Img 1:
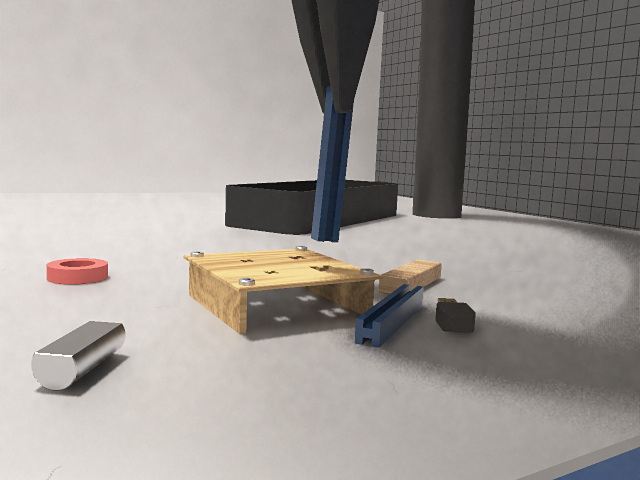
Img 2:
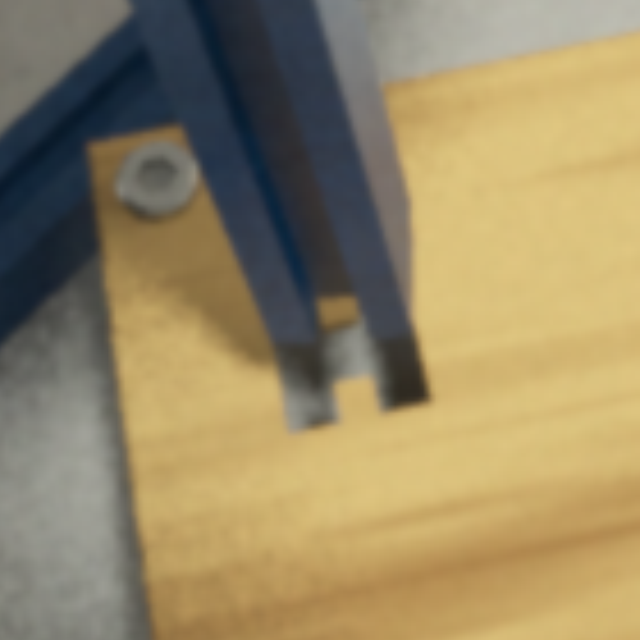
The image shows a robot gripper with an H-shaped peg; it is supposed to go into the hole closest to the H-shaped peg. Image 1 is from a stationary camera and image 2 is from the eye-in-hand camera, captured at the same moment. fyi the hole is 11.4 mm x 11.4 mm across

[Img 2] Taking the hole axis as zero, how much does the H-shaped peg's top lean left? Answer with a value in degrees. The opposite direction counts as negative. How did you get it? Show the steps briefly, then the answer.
Bottom at (343, 272)
30 mm back along its center line: (275, 72)
If it were straight, that would be at (308, 66)
The difference has a component of 33.6 px left
At about 15.8 px/mm, that's 33.6 / 15.8 = 2.1 mm
Its top leans asin(2.1 / 30) = 4° that way, so its bottom points right
So: 4

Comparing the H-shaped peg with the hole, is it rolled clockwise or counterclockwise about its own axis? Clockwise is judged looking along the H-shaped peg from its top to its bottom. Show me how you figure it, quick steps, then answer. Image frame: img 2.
Across its bottom, its midline runs from (273, 276) to (413, 268)
Matched to the hole, that would run from (274, 289) to (411, 255)
So it's rolled about 11° clockwise
So: Clockwise
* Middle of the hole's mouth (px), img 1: (324, 268)
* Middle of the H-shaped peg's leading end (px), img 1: (324, 240)
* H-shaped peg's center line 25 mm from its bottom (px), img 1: (330, 188)
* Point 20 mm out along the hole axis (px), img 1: (326, 227)
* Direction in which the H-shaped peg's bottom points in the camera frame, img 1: [-0.10, 0.99, 0.10]
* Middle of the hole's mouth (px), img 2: (346, 349)
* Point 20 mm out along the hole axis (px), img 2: (327, 235)
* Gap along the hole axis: 13.7 mm
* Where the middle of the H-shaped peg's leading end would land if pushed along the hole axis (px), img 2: (355, 348)
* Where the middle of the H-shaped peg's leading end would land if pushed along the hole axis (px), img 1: (323, 268)
